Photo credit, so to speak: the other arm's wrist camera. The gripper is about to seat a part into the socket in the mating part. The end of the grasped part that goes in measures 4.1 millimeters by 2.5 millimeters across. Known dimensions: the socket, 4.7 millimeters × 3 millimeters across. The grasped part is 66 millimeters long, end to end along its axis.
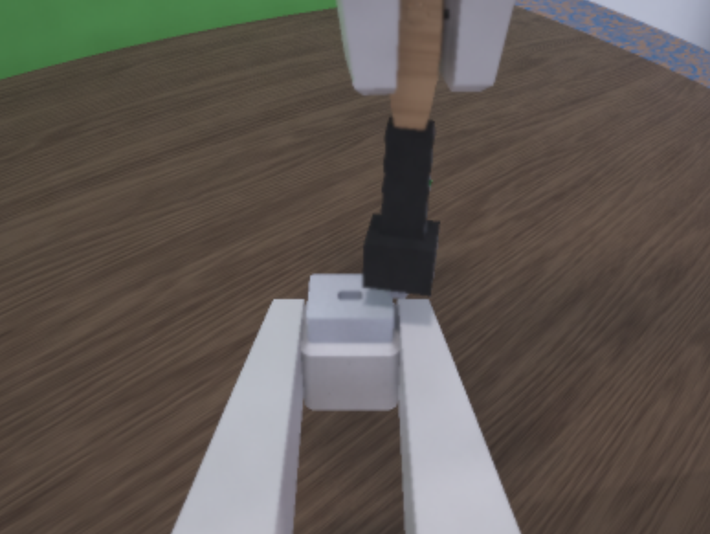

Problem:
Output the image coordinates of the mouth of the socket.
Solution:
(350, 295)
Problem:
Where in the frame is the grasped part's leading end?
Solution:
(398, 295)
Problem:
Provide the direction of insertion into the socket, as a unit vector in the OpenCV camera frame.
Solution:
[0.00, 0.79, 0.61]
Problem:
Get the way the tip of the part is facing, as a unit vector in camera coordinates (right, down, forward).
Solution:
[-0.03, 0.78, 0.63]
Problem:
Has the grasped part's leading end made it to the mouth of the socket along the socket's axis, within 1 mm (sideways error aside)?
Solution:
Yes
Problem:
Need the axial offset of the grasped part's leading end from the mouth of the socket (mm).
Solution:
0.2 mm
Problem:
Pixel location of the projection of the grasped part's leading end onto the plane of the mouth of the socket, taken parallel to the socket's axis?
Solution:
(398, 296)
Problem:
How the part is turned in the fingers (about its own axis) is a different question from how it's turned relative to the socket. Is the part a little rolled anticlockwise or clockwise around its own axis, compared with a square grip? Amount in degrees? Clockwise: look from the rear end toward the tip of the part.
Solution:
Hard to tell from this view: probably between 29.0 deg clockwise and 4.0 deg anticlockwise. I'd look again from closer, or from another side.
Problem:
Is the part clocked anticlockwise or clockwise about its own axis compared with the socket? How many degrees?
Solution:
Can't tell exactly from this view: somewhere between 20.0 deg clockwise and 14.0 deg anticlockwise. I'd look again from closer, or from another side.
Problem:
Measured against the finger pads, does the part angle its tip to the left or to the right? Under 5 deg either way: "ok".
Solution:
ok
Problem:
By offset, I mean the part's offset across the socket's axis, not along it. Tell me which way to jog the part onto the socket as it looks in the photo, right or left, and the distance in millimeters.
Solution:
Left, 9.1 millimeters
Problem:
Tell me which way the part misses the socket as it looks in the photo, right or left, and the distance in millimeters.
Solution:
Right, 9.1 millimeters
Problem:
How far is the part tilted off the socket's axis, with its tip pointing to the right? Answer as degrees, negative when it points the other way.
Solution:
-1.9
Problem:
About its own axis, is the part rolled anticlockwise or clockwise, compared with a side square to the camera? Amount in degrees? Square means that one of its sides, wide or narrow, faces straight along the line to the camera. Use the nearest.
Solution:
Unclear from this view: somewhere between 18.0 deg clockwise and 15.0 deg anticlockwise. I'd look again from closer, or from another side.
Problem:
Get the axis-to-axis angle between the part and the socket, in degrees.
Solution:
2.1 deg
